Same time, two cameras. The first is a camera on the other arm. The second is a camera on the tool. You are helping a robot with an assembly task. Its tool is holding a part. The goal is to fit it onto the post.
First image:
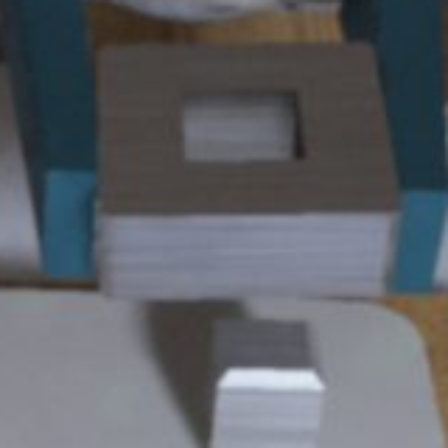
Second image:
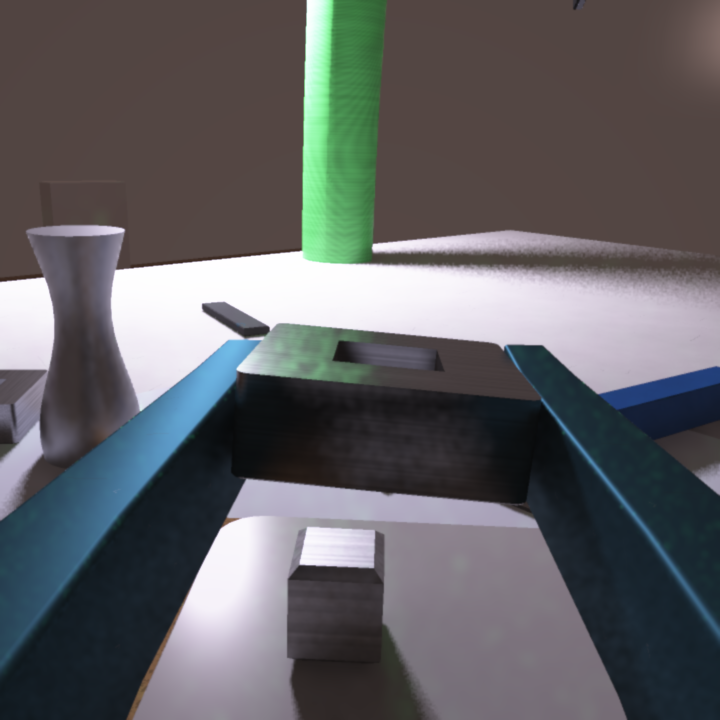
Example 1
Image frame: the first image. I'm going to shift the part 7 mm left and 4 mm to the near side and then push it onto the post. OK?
Not yet. That move goes the wrong way. Swing the part's rear end 2.7° right and 4.7° to the far side, pivoting on its leading end. Shift the part 7 mm right and 4 mm to the near side. Then guide it straight on.
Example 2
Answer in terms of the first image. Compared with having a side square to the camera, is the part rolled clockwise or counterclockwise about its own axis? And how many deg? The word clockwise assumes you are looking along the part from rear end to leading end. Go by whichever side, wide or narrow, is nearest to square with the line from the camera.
Counterclockwise, 4.7°
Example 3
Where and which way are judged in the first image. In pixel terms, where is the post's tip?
[268, 344]
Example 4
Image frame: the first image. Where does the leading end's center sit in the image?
[238, 207]
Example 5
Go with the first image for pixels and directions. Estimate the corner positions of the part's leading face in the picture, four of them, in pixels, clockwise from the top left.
[100, 127], [363, 123], [392, 297], [100, 301]
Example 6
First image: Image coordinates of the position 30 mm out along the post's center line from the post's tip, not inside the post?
[288, 193]
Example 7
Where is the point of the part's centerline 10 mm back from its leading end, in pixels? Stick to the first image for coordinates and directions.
[241, 157]
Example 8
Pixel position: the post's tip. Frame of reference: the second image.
[339, 546]
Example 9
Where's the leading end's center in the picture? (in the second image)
[379, 444]
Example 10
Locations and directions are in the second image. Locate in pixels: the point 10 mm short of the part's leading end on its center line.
[384, 389]
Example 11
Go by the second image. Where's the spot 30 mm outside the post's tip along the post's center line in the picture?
[342, 399]
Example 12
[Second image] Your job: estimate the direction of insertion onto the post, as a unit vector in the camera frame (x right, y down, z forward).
[-0.03, 0.96, 0.28]
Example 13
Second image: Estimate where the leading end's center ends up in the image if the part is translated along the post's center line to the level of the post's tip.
[374, 562]
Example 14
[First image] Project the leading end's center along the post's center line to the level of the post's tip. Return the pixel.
[226, 325]
